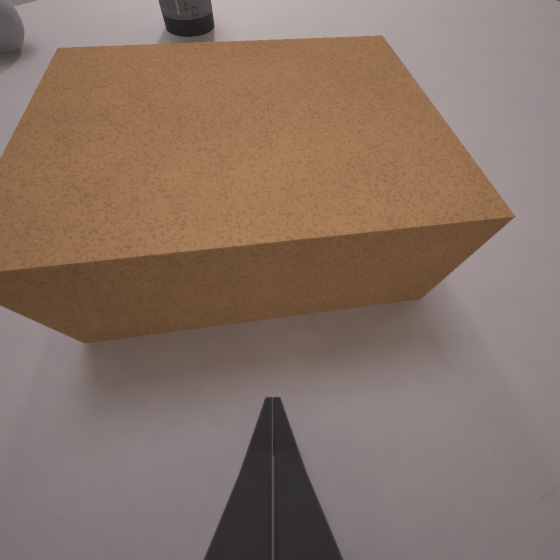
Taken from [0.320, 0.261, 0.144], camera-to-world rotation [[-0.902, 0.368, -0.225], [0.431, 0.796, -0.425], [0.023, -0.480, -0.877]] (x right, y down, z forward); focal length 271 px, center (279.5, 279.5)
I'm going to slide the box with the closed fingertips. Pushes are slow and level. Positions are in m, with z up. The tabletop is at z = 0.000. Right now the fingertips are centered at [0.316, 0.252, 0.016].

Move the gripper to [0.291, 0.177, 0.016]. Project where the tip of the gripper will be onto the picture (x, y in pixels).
[256, 252]

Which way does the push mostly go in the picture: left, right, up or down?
up

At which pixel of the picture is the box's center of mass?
[245, 177]

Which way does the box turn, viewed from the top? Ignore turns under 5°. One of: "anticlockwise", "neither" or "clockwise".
neither

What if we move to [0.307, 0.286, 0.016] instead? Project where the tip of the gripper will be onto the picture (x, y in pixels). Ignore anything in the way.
[331, 480]

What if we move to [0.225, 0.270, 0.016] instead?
[461, 351]

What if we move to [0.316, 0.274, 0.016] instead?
[295, 457]

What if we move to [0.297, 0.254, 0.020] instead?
[314, 387]

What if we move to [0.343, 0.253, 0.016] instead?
[213, 436]
